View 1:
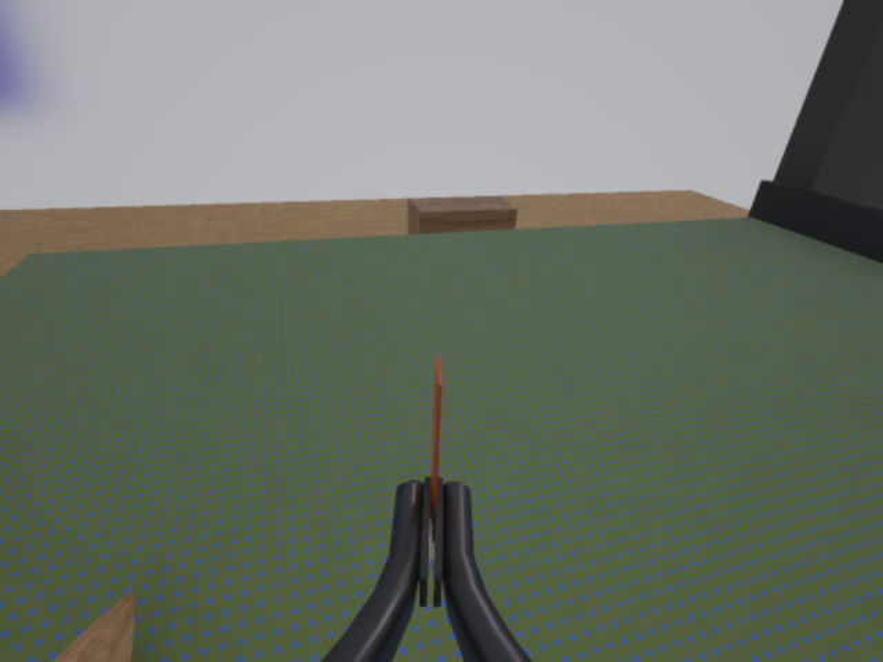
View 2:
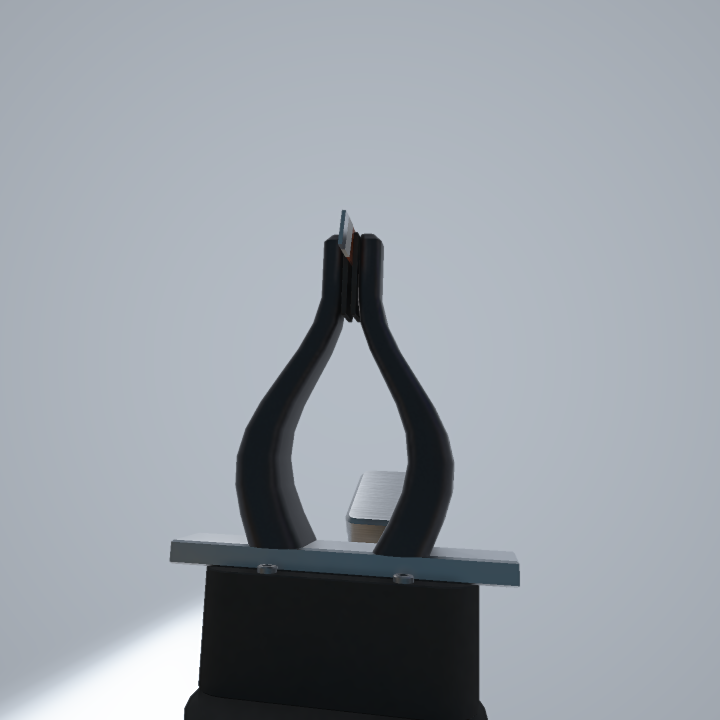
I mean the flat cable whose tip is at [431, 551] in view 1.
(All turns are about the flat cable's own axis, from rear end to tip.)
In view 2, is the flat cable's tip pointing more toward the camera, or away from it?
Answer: Toward
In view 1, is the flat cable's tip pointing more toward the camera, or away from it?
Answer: Away
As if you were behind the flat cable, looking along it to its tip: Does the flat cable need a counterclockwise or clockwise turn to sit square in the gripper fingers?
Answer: Clockwise
